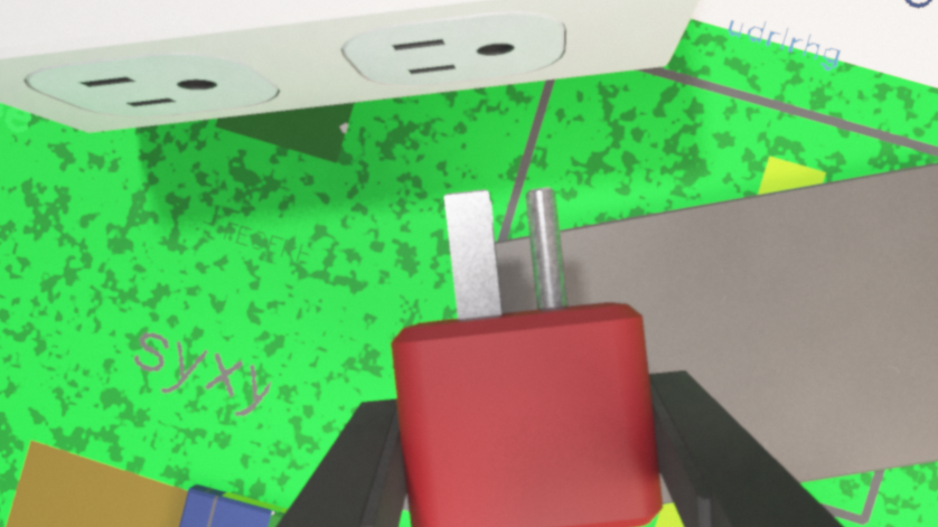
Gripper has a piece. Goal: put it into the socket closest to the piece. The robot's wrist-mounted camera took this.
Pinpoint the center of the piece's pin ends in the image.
[502, 193]
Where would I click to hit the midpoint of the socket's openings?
[458, 53]
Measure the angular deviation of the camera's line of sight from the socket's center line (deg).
72
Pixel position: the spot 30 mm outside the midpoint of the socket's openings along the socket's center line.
[477, 245]
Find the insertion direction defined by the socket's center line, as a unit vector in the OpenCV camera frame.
[-0.10, -1.00, 0.00]
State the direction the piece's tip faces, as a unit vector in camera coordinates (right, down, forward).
[-0.11, -0.99, 0.00]
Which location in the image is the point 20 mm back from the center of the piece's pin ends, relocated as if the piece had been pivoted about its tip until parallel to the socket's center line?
[515, 322]
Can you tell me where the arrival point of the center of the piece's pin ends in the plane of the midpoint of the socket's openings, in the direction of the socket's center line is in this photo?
[487, 48]
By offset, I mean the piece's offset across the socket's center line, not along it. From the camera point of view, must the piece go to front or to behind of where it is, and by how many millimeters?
To behind, 1.5 mm
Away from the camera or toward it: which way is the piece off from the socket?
toward
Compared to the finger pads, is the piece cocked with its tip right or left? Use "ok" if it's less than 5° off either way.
ok
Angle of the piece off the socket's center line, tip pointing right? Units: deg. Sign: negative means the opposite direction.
0
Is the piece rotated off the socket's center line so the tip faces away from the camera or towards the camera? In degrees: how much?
0°
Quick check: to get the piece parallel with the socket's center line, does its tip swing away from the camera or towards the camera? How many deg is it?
0°
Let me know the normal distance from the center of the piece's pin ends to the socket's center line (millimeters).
4.8
